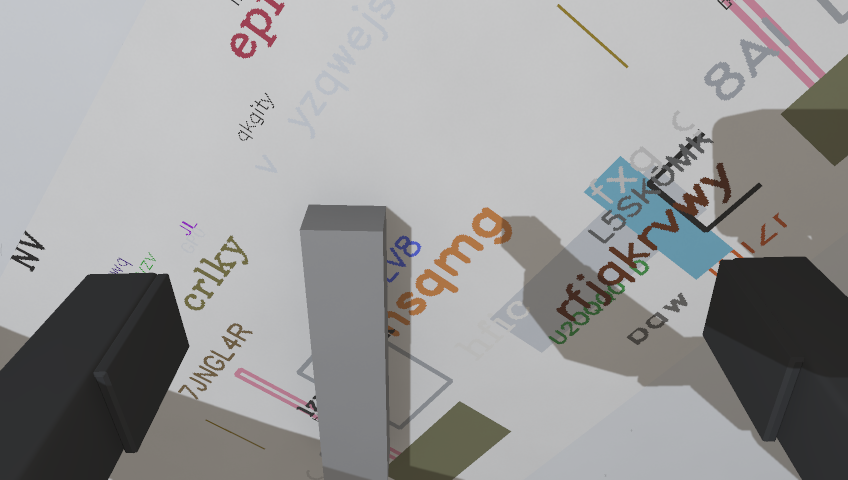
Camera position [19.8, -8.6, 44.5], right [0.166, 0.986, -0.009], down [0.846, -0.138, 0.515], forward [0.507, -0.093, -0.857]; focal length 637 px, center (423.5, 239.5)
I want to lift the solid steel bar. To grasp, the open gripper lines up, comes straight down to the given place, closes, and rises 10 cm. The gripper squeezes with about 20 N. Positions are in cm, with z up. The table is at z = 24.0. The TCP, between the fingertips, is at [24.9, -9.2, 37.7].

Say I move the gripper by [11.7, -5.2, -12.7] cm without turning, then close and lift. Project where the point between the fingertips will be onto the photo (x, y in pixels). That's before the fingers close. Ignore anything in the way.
[354, 361]

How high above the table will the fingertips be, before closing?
1.1 cm

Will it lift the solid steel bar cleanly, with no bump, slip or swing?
Yes.

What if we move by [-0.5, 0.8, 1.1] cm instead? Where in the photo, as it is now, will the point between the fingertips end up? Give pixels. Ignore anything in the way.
[504, 314]

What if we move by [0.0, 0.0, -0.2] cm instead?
[442, 294]

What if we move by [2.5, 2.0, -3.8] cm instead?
[557, 275]

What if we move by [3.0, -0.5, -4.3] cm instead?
[437, 297]

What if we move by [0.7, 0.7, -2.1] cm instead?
[486, 255]
